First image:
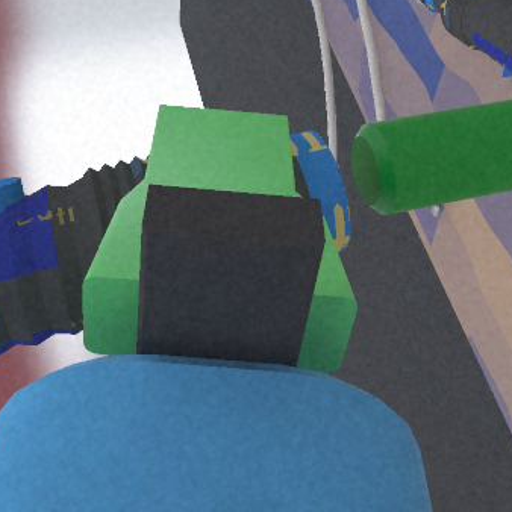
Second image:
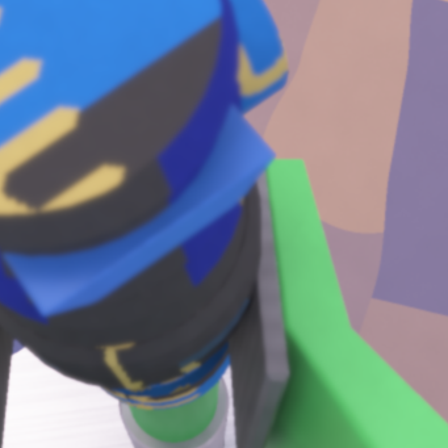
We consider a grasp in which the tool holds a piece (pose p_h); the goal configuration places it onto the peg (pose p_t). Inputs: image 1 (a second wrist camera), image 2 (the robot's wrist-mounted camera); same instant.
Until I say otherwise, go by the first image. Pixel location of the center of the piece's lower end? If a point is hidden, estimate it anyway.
x=325, y=189

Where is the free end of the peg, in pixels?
x=364, y=170

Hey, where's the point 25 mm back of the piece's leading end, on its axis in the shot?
x=186, y=225

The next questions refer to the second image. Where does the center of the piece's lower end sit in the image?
x=156, y=327

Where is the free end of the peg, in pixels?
x=163, y=329

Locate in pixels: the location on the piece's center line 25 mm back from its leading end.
x=129, y=266

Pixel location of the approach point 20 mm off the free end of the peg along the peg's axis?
x=156, y=280

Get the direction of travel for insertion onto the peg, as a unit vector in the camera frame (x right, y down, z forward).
[0.11, 0.35, 0.93]

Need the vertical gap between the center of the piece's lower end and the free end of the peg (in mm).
8

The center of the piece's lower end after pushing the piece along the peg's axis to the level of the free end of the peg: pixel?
x=159, y=344

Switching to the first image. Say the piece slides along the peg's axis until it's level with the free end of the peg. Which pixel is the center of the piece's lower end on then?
x=369, y=181

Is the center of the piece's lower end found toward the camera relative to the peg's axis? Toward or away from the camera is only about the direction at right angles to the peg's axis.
yes

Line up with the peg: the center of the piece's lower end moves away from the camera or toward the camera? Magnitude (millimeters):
1 mm away

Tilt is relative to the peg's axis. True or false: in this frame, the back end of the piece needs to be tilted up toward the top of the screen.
True

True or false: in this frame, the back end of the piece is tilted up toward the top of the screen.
False

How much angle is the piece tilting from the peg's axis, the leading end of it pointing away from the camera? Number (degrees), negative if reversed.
-1

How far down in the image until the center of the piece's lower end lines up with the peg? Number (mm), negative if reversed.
-2

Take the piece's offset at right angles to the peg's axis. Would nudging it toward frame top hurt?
No
